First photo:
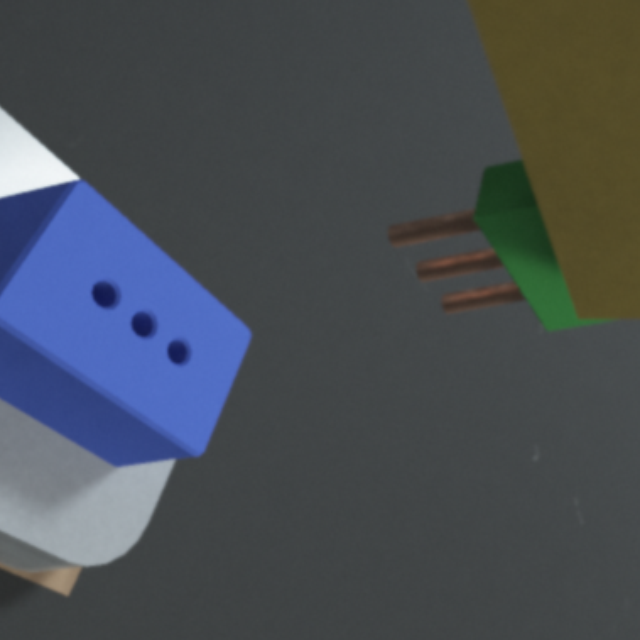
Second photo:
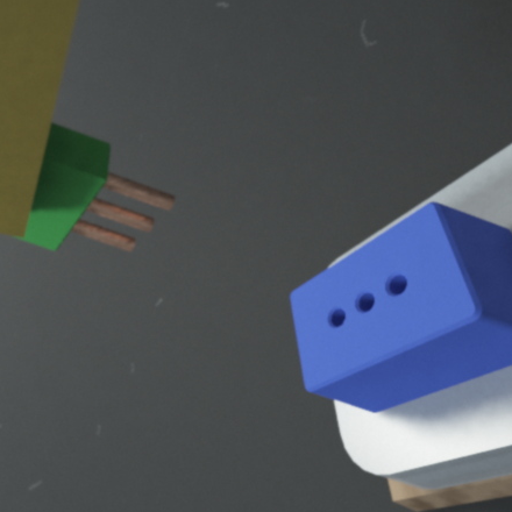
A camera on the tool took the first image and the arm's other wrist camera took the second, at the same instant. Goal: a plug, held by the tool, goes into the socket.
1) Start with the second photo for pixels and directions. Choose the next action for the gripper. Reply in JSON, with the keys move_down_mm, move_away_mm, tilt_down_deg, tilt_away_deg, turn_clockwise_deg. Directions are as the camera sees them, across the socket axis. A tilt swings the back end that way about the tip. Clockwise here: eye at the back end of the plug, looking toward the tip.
{"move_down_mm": 0.1, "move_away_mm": 0.1, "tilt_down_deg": 0, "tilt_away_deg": 0, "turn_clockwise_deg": 0}

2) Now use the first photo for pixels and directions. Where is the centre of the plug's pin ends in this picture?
(421, 271)

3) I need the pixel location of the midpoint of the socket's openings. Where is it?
(144, 323)

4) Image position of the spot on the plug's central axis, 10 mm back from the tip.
(520, 253)

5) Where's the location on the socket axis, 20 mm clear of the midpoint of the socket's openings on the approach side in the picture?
(316, 291)

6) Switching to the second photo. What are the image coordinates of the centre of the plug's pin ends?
(150, 224)

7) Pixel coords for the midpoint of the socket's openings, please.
(364, 301)

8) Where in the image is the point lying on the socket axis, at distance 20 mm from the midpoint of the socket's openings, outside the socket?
(229, 253)

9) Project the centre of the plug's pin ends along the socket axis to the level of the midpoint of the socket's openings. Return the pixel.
(365, 300)

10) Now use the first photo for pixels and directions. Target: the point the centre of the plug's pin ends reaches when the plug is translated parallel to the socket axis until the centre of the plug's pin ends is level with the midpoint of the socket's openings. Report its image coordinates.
(143, 323)

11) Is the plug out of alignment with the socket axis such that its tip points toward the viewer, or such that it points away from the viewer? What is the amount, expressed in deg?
0°
